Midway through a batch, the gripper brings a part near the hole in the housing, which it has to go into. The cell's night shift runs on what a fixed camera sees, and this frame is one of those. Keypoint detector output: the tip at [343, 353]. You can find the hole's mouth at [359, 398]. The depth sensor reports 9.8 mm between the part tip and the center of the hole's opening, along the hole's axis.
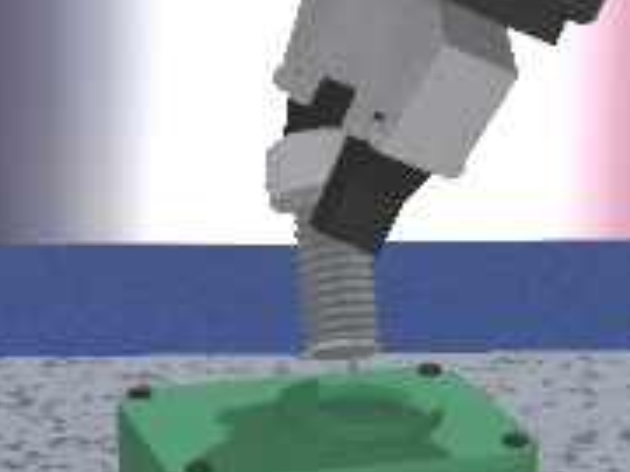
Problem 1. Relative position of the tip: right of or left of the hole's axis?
left

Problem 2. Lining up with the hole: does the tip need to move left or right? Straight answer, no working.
right

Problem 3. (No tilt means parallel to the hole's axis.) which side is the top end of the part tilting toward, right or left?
left

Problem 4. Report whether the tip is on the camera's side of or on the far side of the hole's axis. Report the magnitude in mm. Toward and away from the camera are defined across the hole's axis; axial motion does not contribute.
Can't tell exactly from this view: probably between 9.0 mm to the camera's side and 2.0 mm to the far side. I'd look again from closer, or from another side.

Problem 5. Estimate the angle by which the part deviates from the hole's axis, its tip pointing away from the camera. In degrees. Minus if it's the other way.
-28

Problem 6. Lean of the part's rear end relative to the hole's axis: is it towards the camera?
no

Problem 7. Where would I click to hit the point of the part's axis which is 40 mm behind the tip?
[325, 163]

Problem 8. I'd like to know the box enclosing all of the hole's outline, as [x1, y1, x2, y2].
[317, 386, 402, 411]

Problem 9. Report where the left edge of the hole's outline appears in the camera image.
[316, 398]

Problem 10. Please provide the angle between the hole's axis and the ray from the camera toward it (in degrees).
73°

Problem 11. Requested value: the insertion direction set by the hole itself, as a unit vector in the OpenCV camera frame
[-0.01, 0.97, 0.26]

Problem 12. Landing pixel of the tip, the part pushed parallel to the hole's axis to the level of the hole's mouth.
[342, 399]
